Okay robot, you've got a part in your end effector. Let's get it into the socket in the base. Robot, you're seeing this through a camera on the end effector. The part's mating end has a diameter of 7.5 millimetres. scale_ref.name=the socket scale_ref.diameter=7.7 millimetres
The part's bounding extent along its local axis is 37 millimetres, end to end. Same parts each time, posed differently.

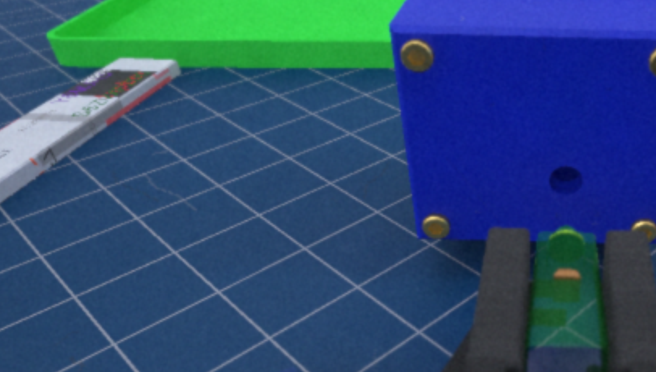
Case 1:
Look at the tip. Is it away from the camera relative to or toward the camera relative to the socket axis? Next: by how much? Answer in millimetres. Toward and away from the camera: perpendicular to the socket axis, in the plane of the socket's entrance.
0.0 mm

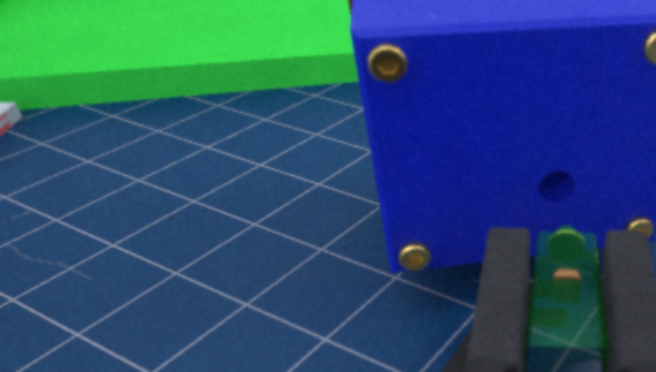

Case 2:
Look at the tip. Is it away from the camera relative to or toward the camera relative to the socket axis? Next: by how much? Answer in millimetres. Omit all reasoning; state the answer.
away, 5.2 mm

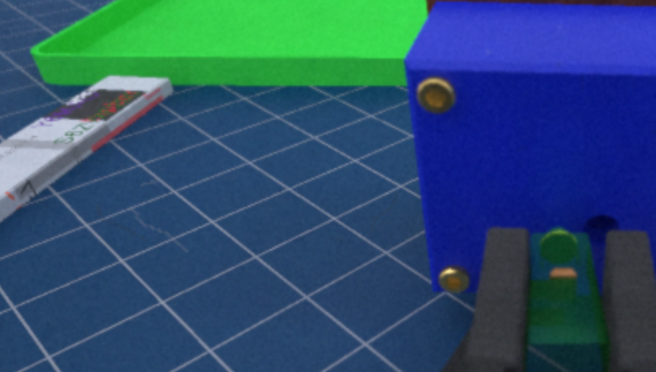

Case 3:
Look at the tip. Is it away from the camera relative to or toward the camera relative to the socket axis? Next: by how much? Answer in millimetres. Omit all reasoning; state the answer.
away, 0.4 mm

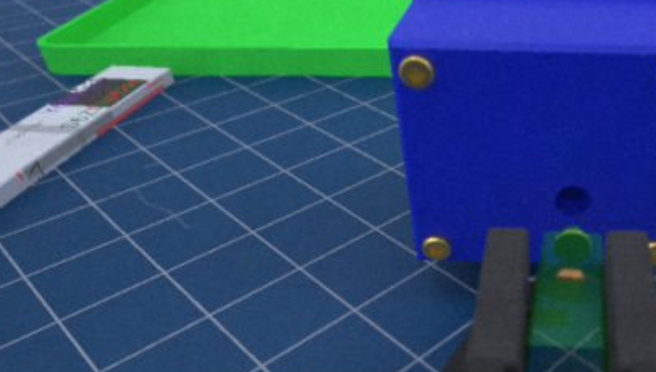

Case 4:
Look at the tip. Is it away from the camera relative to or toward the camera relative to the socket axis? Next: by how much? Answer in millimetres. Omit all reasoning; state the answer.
0.0 mm
